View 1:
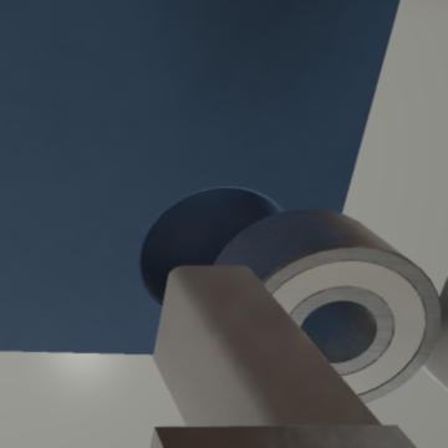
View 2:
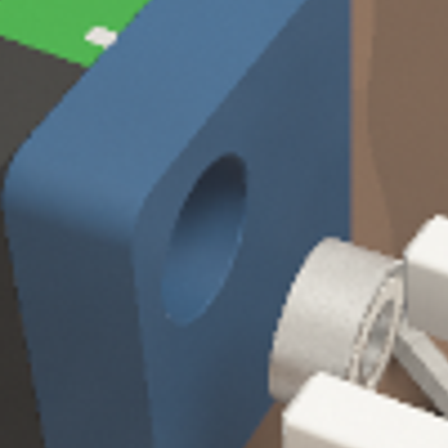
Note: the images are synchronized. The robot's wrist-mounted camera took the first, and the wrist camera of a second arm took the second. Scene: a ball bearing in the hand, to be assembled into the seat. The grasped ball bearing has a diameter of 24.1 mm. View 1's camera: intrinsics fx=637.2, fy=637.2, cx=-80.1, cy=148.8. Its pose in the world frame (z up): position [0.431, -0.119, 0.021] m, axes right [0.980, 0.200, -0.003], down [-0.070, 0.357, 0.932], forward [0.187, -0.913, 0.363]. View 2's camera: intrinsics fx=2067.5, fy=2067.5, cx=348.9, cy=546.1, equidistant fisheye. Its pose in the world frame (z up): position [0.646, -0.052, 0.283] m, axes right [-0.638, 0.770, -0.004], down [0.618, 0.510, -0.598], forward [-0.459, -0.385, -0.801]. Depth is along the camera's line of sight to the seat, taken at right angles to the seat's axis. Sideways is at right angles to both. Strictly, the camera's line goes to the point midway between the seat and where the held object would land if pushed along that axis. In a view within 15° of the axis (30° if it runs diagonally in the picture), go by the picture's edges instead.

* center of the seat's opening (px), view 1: (216, 255)
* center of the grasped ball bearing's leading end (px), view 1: (296, 287)
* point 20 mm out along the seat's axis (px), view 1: (273, 330)
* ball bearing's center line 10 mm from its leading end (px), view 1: (334, 329)
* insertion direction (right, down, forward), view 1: [0.03, -0.36, 0.93]
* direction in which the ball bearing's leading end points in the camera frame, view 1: [0.09, -0.32, 0.94]
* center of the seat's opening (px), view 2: (207, 239)
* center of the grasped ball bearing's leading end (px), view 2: (304, 319)
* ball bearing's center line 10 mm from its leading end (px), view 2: (370, 342)
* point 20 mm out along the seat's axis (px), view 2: (333, 283)
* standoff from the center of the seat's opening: 17 mm
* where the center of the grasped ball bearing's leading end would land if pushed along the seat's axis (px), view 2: (197, 281)
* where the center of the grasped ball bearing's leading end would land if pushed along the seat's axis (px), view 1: (242, 228)

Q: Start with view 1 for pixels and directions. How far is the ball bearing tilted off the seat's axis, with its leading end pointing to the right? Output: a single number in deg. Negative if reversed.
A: 0

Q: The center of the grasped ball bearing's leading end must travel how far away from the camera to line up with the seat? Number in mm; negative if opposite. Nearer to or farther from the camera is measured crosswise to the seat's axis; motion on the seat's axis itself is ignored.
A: 1

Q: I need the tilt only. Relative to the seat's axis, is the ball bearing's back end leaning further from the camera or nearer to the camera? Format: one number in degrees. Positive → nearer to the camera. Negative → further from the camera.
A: 4

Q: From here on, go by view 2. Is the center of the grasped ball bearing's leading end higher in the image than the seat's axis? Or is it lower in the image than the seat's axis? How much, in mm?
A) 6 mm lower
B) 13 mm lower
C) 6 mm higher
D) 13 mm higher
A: A

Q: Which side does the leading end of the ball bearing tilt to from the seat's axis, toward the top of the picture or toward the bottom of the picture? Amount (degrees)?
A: down, 1°
